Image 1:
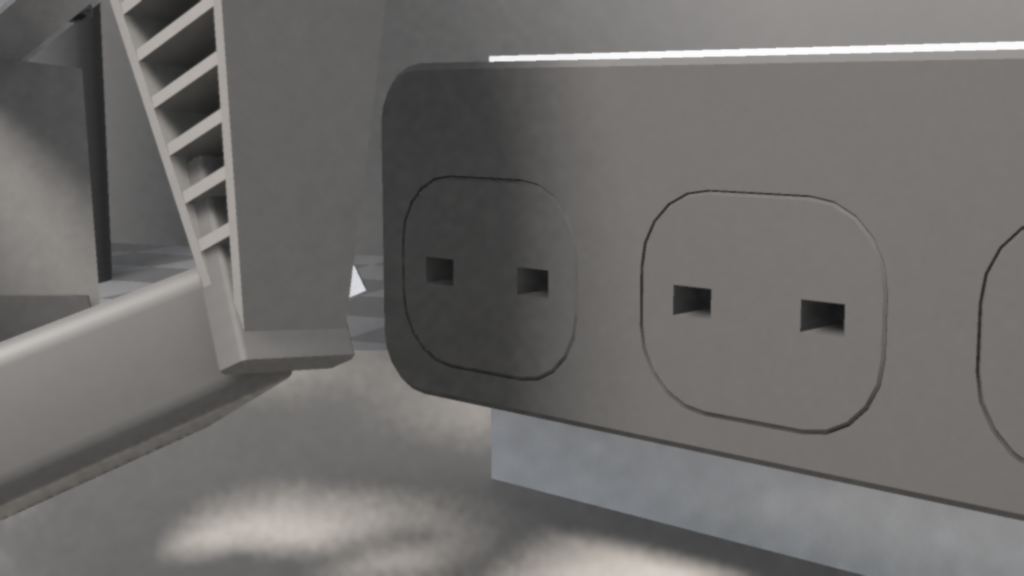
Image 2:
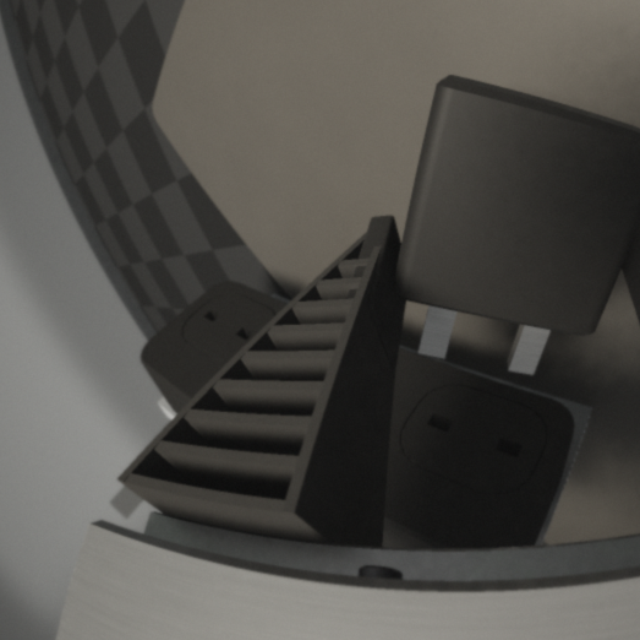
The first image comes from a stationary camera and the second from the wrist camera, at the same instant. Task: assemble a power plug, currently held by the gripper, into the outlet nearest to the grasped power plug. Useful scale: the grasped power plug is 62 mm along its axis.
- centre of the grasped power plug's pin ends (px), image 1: [327, 301]
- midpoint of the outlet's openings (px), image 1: [484, 276]
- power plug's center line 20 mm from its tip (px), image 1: [211, 350]
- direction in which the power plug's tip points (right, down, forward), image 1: [0.77, -0.35, 0.53]
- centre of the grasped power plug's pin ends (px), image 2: [476, 361]
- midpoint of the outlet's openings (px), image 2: [473, 435]
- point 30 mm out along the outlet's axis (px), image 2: [471, 369]
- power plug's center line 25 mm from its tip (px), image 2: [503, 272]
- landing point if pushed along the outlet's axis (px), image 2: [478, 434]
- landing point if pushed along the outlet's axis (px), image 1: [480, 280]
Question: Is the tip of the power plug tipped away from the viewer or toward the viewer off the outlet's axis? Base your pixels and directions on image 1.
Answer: toward
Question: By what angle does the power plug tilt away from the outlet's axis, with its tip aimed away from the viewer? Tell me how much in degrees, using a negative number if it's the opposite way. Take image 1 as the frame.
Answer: -12
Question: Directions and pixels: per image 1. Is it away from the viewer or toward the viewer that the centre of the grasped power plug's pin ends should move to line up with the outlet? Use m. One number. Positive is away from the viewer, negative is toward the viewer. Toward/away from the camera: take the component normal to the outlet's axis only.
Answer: -0.001
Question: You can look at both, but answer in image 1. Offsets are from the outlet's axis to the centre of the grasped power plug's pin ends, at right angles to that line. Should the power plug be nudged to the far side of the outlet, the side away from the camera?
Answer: No
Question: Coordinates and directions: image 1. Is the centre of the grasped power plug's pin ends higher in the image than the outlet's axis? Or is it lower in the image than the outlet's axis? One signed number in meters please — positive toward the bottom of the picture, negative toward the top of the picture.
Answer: 0.001
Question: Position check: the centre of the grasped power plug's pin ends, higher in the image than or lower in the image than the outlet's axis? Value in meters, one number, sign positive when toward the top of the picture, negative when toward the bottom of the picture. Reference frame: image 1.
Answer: -0.001
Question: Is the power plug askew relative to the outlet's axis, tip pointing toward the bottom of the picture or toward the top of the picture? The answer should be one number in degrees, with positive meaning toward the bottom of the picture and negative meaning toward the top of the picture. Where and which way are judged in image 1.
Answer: -14
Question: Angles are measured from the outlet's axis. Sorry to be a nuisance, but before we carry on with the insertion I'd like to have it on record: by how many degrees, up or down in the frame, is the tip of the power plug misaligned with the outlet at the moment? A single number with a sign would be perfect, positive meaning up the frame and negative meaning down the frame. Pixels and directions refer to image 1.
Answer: +14°
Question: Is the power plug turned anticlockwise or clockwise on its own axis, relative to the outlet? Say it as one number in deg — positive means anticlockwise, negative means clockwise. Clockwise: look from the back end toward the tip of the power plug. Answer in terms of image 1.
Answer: 24
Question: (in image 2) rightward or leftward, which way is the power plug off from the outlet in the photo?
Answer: rightward
